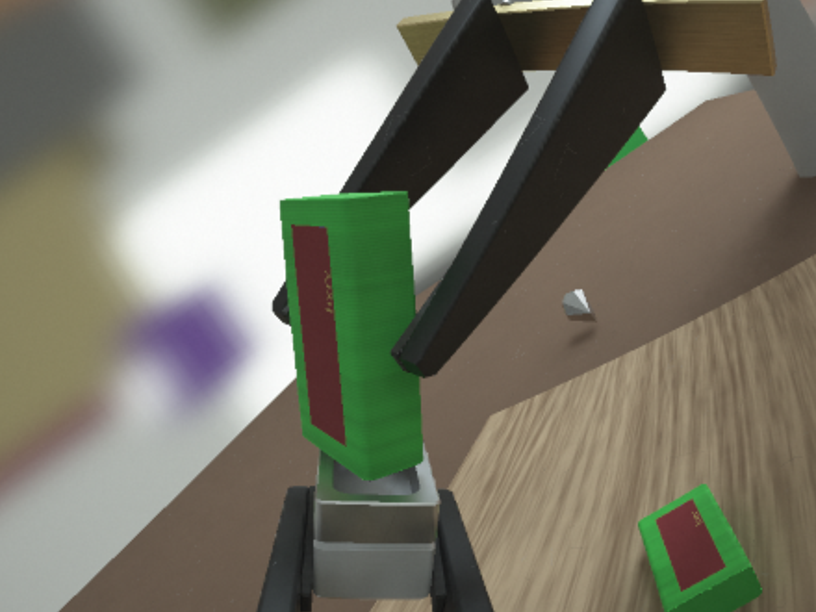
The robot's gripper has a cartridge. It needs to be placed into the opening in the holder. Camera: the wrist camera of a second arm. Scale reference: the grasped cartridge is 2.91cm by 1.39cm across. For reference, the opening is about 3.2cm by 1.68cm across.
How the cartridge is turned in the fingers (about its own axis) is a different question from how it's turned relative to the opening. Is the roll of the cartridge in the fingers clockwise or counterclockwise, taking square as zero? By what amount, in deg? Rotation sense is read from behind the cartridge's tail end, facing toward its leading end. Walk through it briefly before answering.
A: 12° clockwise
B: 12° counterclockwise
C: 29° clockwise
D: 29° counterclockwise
Across its leading end, its midline runs from (330, 457) to (387, 439)
Square in the fingers, that would run from (333, 459) to (383, 437)
So it's rolled about 12° clockwise
So: A

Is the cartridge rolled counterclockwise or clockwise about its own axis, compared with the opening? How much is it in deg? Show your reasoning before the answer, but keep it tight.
Across its leading end, its midline runs from (330, 457) to (387, 439)
Matched to the opening, that would run from (326, 450) to (392, 445)
So it's rolled about 30° counterclockwise
So: counterclockwise, 30°

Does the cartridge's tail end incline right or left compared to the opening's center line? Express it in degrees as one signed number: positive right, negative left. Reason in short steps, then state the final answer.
Leading end at (359, 448)
50 mm back along its center line: (339, 206)
If it were straight, that would be at (368, 205)
The difference has a component of 29.0 px left
At about 5.22 px/mm, that's 29.0 / 5.22 = 5.6 mm
Its tail end leans asin(5.6 / 50) = 6° that way, so its leading end points right
So: -6

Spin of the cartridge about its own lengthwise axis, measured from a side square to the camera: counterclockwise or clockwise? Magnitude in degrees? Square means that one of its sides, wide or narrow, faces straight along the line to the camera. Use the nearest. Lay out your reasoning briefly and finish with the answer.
Across its leading end, its midline runs from (330, 457) to (387, 439)
Square to the camera, that would run from (326, 450) to (392, 445)
So it's rolled about 29° counterclockwise
So: counterclockwise, 29°
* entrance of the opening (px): (374, 458)
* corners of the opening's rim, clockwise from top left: (335, 427), (407, 429), (422, 495), (332, 493)
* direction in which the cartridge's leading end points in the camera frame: [0.08, 0.98, 0.18]
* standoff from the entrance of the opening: 2.0 mm
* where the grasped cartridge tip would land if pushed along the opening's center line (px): (359, 456)
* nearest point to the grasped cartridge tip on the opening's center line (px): (374, 449)
